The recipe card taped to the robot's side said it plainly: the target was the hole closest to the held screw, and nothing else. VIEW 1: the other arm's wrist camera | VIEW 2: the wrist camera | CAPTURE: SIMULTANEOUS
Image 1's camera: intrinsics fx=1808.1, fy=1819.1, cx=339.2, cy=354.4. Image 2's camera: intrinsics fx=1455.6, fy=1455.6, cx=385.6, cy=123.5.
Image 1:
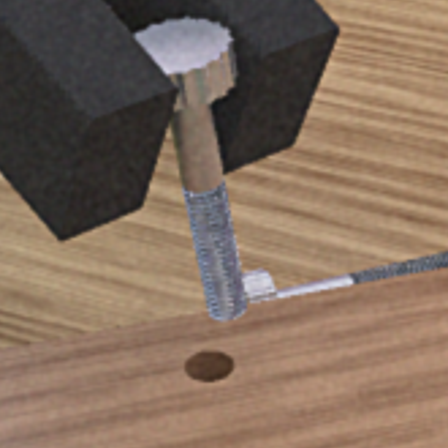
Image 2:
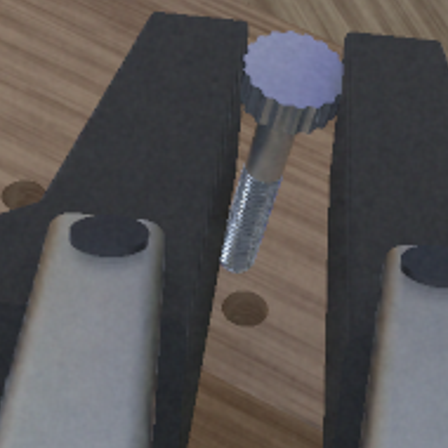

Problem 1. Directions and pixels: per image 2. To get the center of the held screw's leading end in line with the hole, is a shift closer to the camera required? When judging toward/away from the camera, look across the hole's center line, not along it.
Yes
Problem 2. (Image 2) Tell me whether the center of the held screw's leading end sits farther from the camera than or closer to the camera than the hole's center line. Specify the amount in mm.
Farther, 1.0 mm
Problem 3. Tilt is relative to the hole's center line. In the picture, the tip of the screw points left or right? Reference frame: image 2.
left
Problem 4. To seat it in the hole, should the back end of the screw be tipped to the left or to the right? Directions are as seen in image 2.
left
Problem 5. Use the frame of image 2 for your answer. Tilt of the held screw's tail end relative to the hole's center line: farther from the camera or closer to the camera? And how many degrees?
Closer, 4°
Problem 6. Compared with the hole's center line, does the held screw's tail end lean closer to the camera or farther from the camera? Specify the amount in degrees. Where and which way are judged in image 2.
Closer, 4°
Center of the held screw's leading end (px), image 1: (228, 309)
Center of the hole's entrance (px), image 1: (209, 366)
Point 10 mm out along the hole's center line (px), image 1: (205, 283)
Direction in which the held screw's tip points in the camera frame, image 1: [0.12, 0.77, 0.63]
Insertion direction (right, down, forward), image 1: [0.00, 0.78, 0.62]
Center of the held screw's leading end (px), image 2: (235, 258)
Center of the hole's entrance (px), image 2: (245, 308)
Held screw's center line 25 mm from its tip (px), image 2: (287, 96)
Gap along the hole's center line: 6.5 mm
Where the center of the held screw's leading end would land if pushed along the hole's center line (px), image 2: (229, 299)
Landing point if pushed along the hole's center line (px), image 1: (230, 363)
